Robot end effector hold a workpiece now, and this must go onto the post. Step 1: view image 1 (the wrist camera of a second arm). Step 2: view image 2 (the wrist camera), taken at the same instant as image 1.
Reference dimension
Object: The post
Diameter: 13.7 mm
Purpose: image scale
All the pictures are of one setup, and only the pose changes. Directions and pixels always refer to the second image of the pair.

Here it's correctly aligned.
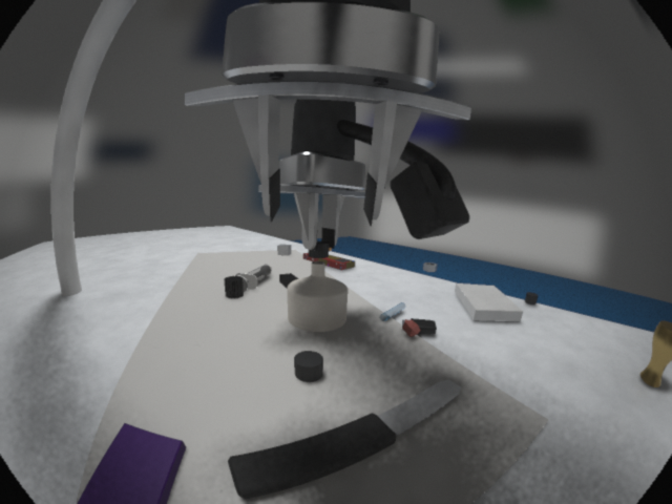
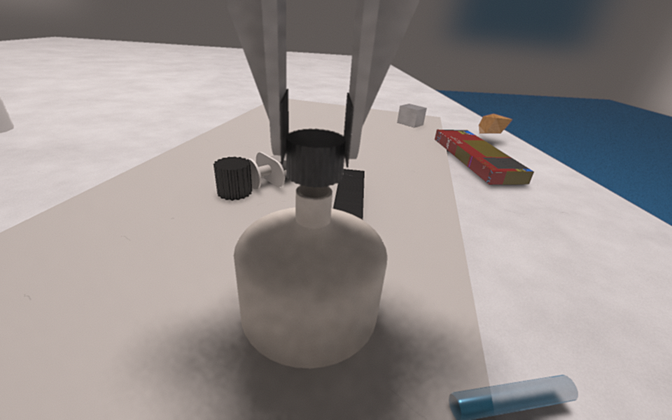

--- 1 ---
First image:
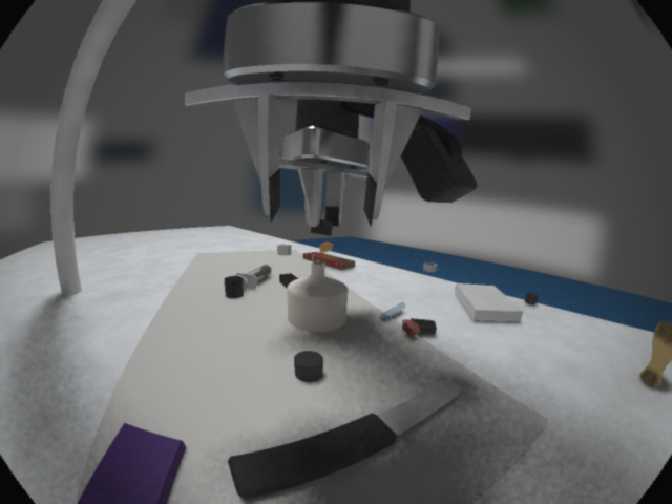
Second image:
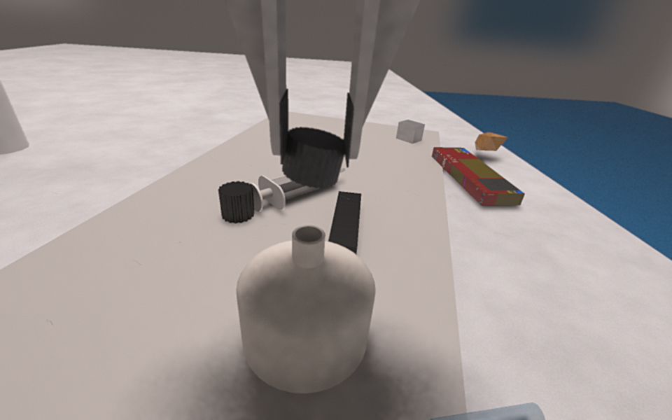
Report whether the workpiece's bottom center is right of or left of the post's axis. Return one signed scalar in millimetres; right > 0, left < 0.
-0.2
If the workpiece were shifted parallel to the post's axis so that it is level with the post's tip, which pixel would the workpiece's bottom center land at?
(308, 238)
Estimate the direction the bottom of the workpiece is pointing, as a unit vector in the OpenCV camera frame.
[-0.23, 0.85, 0.48]

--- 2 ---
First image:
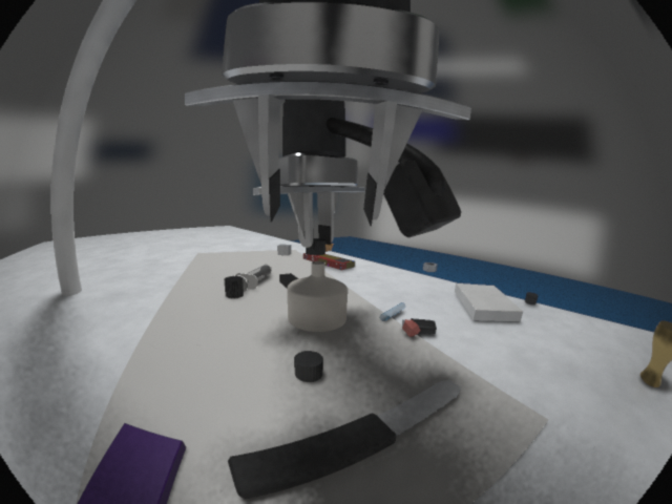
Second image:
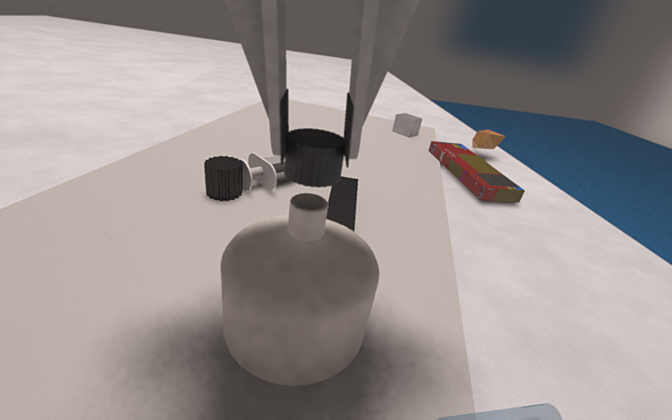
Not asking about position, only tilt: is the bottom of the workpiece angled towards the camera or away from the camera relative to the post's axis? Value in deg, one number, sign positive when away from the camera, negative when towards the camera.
0.0
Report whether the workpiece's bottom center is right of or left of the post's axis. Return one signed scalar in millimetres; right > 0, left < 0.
+0.1
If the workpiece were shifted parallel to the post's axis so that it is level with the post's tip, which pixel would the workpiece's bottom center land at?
(310, 194)
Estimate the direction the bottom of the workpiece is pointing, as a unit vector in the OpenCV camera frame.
[-0.14, 0.86, 0.49]

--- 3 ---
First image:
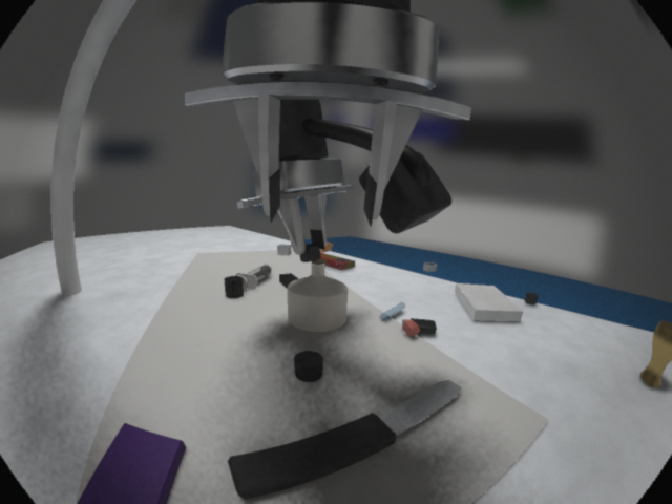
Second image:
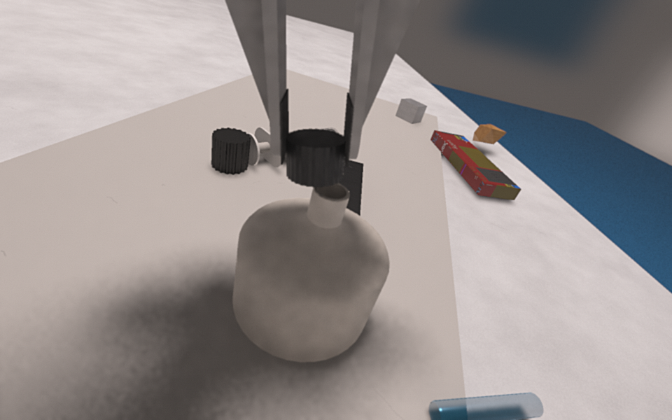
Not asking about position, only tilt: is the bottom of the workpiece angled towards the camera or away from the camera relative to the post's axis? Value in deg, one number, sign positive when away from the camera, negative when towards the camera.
-3.2
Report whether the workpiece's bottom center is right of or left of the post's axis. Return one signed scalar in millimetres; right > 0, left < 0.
-7.3
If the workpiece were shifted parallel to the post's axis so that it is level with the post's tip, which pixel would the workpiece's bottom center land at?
(312, 182)
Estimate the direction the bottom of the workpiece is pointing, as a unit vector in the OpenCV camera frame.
[-0.06, 0.87, 0.50]

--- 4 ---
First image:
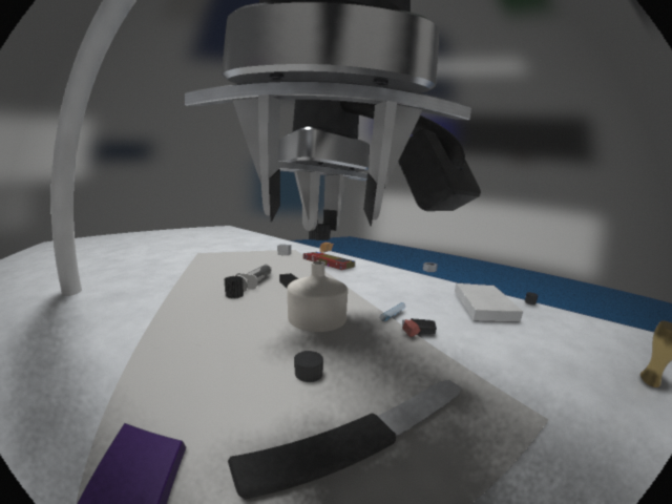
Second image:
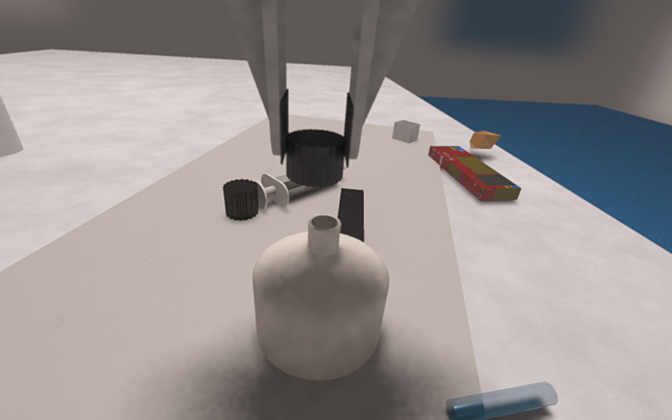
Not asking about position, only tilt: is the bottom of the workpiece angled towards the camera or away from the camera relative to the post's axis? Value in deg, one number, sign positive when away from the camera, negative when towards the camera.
0.0
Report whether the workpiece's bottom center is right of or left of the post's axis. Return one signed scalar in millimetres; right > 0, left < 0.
-4.7
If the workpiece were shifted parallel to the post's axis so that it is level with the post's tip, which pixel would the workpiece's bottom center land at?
(312, 232)
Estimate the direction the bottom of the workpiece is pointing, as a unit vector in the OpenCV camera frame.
[-0.06, 0.87, 0.48]
